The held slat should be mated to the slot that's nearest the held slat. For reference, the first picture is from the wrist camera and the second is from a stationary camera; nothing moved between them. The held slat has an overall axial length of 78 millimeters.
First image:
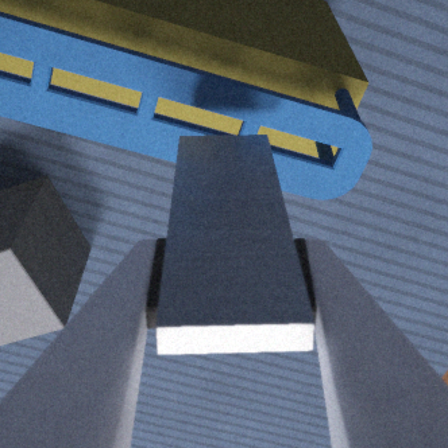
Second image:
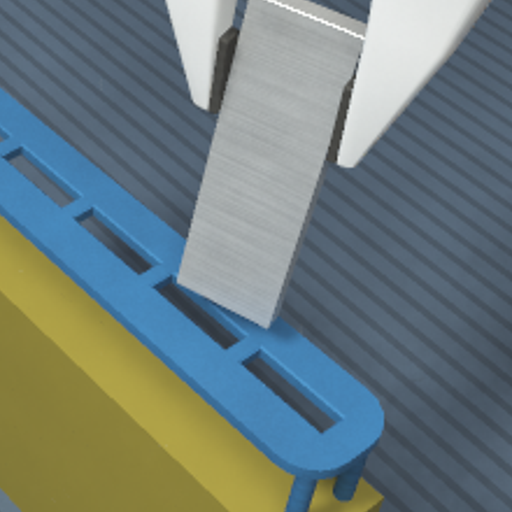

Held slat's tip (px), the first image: (223, 143)
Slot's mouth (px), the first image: (198, 120)
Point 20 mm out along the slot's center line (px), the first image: (195, 155)
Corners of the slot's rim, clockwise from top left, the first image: (158, 97), (244, 121), (237, 141), (152, 118)
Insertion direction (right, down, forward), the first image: [0.00, -0.49, 0.87]
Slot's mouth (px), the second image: (198, 309)
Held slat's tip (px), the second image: (226, 299)
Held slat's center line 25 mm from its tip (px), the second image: (250, 218)
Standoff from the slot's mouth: 10.2 mm
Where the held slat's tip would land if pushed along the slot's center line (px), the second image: (221, 328)
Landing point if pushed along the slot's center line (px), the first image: (224, 126)

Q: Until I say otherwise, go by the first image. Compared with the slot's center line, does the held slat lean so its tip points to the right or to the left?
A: Left

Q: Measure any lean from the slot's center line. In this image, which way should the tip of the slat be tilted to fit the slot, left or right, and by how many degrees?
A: Right, 2 degrees

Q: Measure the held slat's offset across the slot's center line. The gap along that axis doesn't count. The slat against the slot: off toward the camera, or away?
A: away

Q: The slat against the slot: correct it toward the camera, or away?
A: toward the camera

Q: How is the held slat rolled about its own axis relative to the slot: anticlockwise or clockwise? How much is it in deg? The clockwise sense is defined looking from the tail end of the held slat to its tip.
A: 17° anticlockwise

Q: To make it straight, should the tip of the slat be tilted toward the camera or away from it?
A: The tip should be tilted 7° toward the camera.

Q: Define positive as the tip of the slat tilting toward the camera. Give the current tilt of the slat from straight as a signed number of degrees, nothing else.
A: -7

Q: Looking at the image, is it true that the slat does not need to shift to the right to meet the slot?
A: Yes

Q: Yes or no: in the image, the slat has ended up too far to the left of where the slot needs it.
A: No

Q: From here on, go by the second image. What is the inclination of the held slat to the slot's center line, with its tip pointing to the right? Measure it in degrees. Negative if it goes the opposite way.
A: -4

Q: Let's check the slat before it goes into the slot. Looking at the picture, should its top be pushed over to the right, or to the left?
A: Left
